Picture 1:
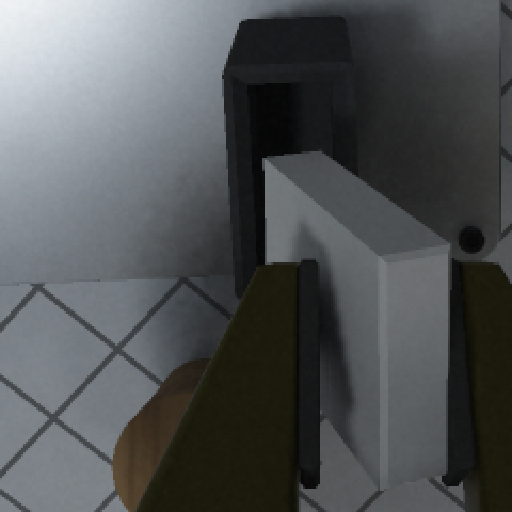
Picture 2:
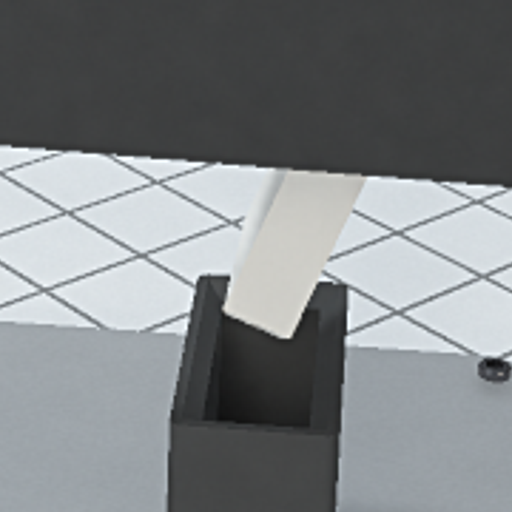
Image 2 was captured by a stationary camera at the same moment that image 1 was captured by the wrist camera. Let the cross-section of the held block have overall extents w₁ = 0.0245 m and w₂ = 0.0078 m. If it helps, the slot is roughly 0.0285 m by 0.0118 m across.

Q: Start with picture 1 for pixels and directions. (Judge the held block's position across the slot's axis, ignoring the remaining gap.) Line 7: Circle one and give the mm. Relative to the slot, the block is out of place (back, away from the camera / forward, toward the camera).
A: Back, away from the camera, 4.1 mm
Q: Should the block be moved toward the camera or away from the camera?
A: toward the camera
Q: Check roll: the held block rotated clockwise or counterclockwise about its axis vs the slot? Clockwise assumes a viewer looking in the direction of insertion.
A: clockwise
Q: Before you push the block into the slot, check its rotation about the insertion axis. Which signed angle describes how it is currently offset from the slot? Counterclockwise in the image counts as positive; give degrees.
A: -1.9°
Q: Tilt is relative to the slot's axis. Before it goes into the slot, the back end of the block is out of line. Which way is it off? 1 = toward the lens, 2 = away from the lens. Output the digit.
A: 1
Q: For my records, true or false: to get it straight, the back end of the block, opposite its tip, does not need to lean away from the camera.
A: False
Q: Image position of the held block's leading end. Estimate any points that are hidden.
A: (292, 243)
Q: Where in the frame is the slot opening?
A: (293, 184)
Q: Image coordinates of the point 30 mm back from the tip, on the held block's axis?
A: (388, 341)
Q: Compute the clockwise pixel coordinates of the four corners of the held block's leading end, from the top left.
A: (266, 160), (314, 154), (316, 321), (270, 330)
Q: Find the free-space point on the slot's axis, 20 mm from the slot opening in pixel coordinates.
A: (290, 242)
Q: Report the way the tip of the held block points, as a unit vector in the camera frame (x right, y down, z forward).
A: [-0.36, -0.14, 0.92]
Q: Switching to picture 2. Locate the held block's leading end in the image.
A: (264, 280)
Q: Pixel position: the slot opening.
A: (264, 349)
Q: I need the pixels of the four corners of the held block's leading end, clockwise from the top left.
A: (247, 226), (299, 248), (282, 338), (226, 314)
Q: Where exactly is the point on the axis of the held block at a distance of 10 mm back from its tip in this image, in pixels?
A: (300, 204)
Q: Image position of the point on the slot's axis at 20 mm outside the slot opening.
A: (271, 189)
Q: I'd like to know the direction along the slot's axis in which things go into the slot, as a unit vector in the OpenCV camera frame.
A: [-0.04, 0.95, 0.30]
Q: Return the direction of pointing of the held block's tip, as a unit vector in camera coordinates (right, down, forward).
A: [-0.39, 0.88, 0.27]
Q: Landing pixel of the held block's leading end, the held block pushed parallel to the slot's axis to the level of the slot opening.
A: (260, 367)
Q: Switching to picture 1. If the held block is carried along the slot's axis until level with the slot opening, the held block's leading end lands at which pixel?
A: (293, 211)
